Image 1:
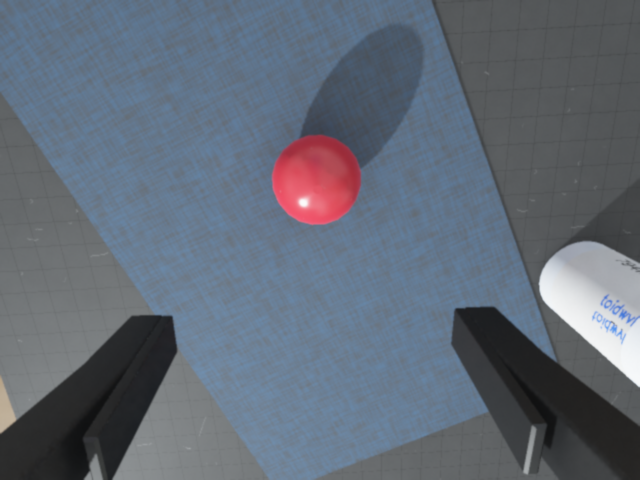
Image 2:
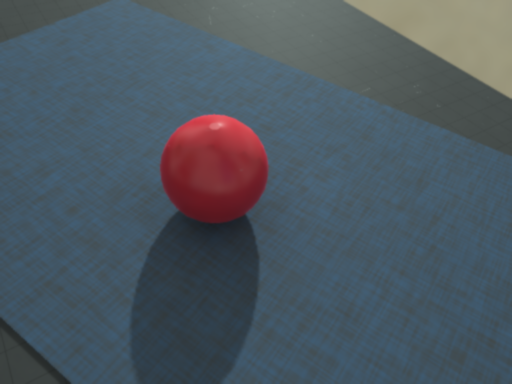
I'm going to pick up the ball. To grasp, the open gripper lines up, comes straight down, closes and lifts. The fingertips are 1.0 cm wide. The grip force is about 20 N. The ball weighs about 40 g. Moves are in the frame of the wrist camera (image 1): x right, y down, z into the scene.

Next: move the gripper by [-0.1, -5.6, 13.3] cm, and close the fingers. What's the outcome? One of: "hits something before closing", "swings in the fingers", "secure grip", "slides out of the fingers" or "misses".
secure grip

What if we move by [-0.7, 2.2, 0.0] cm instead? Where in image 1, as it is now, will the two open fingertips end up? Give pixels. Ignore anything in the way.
[148, 423] and [425, 415]

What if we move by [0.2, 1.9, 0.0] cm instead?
[181, 410] and [458, 402]

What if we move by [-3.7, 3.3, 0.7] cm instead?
[41, 455] and [302, 447]
